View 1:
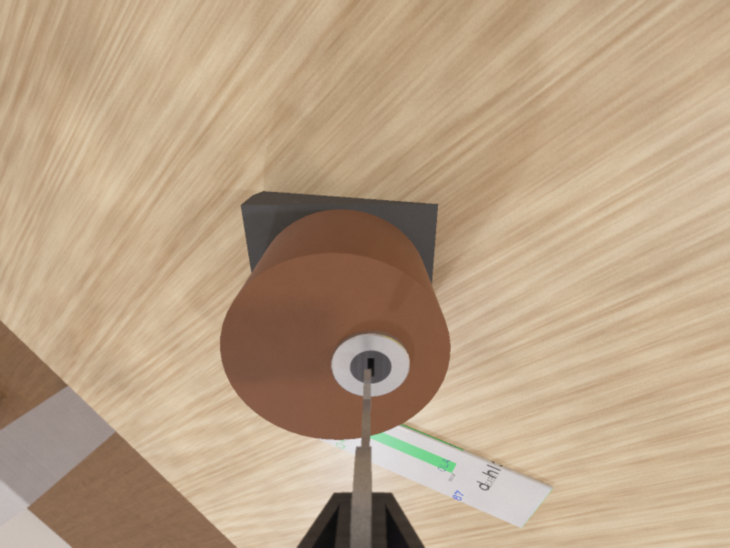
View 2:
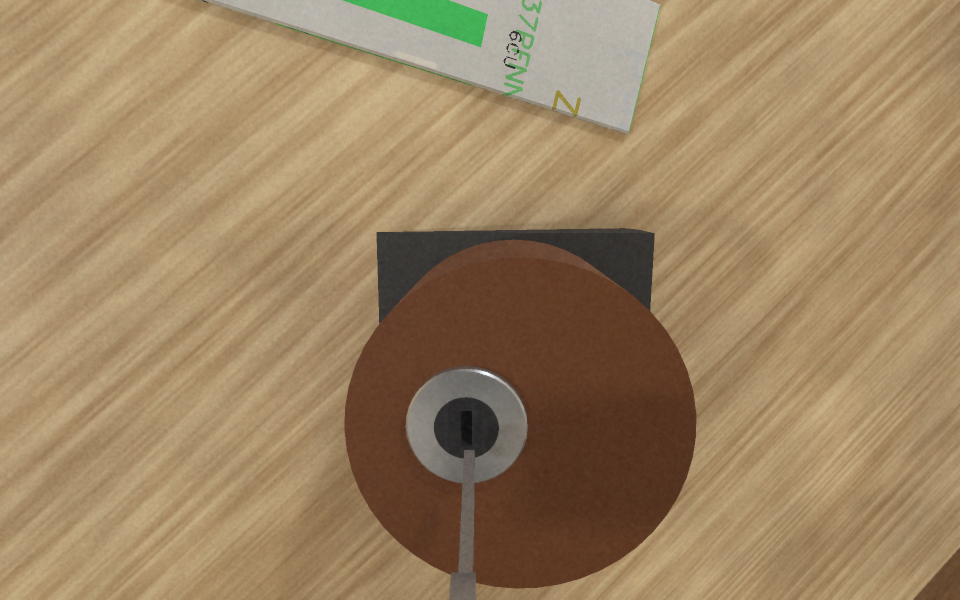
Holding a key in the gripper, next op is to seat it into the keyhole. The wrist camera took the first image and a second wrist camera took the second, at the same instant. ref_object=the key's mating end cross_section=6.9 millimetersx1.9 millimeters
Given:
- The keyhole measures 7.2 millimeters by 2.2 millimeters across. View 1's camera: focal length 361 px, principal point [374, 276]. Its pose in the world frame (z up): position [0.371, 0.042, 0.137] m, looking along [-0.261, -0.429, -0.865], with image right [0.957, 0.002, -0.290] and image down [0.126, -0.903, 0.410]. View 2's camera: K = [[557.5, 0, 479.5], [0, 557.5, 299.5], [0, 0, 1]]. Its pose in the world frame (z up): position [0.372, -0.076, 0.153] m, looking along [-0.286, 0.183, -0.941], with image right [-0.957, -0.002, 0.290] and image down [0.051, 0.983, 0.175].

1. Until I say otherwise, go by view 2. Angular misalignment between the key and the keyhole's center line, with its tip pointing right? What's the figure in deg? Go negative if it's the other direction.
-3
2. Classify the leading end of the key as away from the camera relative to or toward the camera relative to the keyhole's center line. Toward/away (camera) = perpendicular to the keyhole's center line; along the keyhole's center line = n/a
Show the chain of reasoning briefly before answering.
View 2: tip at [469, 456], keyhole at [466, 428]
View 1: tip at [367, 373], keyhole at [370, 367]
Let g be the gap along the axis, d the offset away from view 2's camera, and s the offset to the right in view 2
s ≈ 1.3 mm
In view 2 it looks 5.1 mm out along the axis: 0.4 g + 0.92 d - 0.01 s = 5.1
In view 1 it looks 1.6 mm out along the axis: 0.64 g - 0.76 d - 0.11 s = 1.6
Solving: g = 6.1 mm, d = 2.9 mm
So: away
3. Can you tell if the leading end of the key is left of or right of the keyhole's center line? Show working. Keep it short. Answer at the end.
Tip at [469, 456], keyhole at [466, 428]
Gap along the axis ≈ 6.2 mm
Pushed straight in, it lands at [471, 442]
Its miss has a component of 6.7 px right
Scale that way ≈ 5.05 px/mm
Offset = 6.7 / 5.05 = 1.3 mm
So: right
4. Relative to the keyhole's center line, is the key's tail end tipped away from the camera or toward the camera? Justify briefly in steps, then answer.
Tip at [469, 456]
30 mm back along its center line: [465, 583]
If it were straight, that would be at [458, 558]
The difference has a component of 24.7 px away from the camera
At about 6.58 px/mm, that's 24.7 / 6.58 = 3.8 mm
Its tail end leans asin(3.8 / 30) = 7° that way, so its tip points toward the camera
So: away
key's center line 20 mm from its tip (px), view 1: [366, 421]
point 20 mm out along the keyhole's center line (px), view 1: [372, 418]
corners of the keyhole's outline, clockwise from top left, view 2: [460, 410], [471, 410], [471, 445], [460, 445]
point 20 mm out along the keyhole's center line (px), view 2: [459, 478]
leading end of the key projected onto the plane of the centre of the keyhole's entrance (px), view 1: [367, 359]
